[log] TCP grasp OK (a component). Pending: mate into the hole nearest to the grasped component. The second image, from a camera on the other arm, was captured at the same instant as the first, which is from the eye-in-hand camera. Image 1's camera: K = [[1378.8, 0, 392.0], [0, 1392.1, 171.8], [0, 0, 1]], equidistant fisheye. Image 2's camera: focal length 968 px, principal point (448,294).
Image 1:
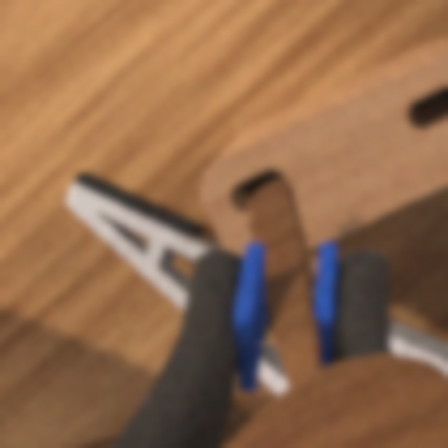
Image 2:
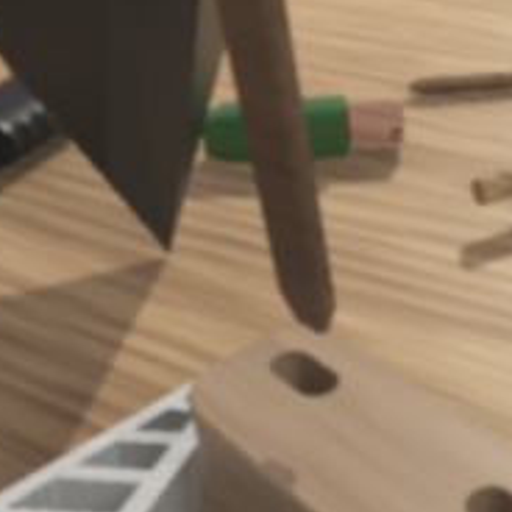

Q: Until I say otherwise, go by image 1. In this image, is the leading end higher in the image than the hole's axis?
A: Yes

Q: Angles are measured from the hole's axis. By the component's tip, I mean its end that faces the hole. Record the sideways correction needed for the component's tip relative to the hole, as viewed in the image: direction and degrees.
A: Right, 7°

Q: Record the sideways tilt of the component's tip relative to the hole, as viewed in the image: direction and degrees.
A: Left, 7°

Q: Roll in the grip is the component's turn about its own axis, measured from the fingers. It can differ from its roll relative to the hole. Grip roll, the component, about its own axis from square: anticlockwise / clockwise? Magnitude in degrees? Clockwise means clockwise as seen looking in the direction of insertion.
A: Anticlockwise, 30°

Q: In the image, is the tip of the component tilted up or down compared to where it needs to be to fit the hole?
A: up
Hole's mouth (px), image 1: (258,190)
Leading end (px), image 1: (269,190)
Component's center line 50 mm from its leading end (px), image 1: (283,269)
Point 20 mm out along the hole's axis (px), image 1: (246,211)
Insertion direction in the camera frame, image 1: [0.00, -0.15, 0.99]
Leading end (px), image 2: (312,323)
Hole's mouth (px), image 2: (303,373)
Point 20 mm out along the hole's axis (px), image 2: (280,230)
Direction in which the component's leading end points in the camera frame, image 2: [0.05, 0.75, 0.66]
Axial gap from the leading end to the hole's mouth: 9 mm
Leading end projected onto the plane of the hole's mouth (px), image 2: (321,382)
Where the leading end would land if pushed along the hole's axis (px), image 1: (273,181)

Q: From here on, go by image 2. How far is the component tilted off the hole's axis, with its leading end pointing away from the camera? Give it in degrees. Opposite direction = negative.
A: 8
